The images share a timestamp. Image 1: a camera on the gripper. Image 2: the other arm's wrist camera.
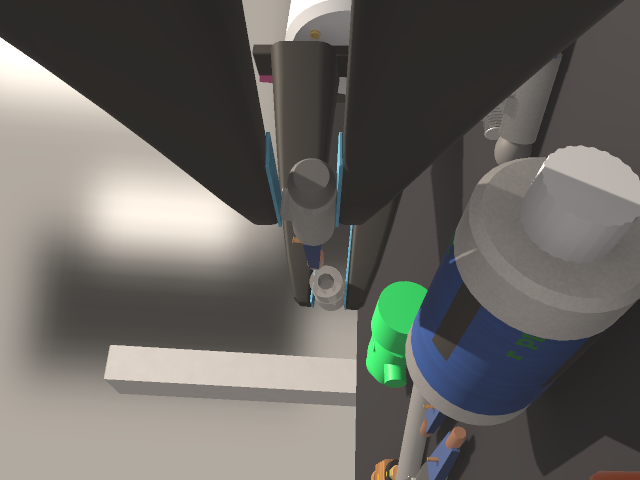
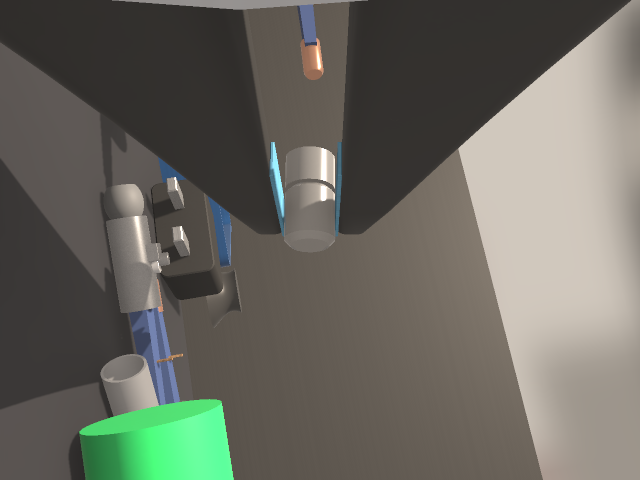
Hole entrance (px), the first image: (325, 281)
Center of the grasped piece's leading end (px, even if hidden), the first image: (315, 263)
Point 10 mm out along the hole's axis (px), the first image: (323, 274)
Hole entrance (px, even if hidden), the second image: (310, 158)
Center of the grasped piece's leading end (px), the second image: (314, 74)
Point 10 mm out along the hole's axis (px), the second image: (310, 125)
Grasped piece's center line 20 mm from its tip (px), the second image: (306, 18)
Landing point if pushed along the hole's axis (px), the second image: (313, 160)
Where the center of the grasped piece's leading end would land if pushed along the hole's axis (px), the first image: (323, 284)
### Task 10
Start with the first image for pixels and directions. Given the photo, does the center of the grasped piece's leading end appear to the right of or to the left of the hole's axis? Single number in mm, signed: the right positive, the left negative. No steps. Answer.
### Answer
-1.2
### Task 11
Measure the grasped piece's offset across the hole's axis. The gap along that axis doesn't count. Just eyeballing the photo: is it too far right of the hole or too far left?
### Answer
It's too far left.
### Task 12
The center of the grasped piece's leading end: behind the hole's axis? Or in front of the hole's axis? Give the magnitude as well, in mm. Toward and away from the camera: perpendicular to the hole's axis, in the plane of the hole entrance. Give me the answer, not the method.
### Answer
In front, 0.6 mm
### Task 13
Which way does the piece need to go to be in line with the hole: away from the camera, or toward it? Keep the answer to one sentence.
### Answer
It needs to go away from the camera.
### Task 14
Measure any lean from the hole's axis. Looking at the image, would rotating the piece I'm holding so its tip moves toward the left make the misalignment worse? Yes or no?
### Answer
Yes
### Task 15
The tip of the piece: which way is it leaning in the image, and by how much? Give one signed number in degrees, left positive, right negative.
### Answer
4°
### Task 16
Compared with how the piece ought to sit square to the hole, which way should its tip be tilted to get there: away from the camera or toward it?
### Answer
Toward it
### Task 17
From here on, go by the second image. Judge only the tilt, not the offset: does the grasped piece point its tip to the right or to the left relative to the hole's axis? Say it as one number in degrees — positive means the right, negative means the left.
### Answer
6
